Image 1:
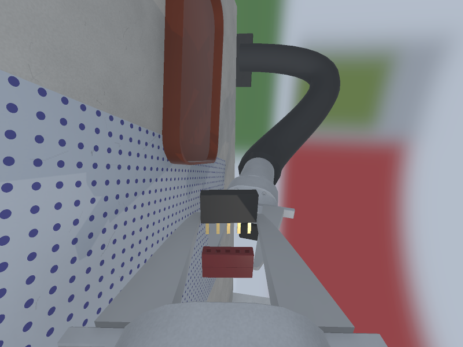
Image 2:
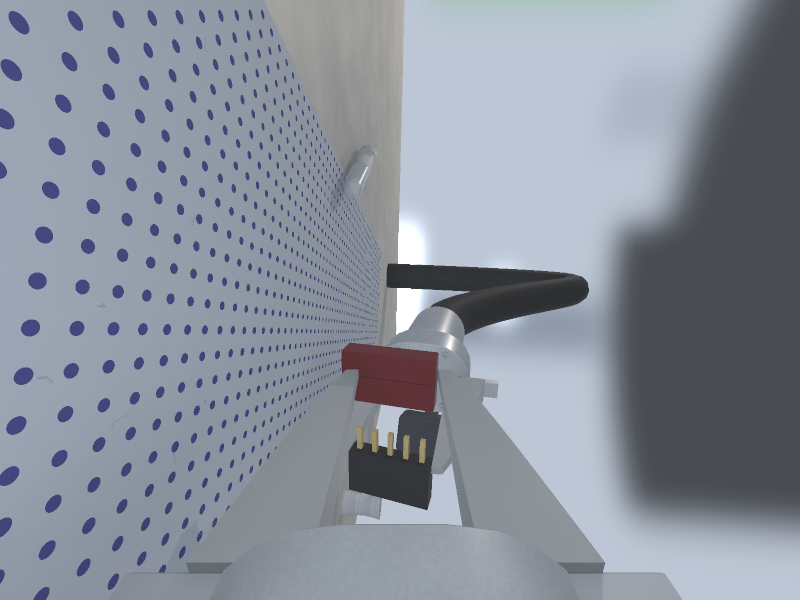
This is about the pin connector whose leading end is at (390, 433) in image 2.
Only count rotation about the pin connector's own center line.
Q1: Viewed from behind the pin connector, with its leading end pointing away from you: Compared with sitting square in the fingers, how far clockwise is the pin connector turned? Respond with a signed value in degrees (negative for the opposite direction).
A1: -4

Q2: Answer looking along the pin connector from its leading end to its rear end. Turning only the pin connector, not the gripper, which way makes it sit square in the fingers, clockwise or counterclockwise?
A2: Counterclockwise

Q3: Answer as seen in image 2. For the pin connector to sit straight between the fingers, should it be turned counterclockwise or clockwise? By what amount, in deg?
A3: 4° counterclockwise

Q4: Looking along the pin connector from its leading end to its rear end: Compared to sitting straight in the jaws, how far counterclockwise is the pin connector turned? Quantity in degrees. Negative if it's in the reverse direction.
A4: -4
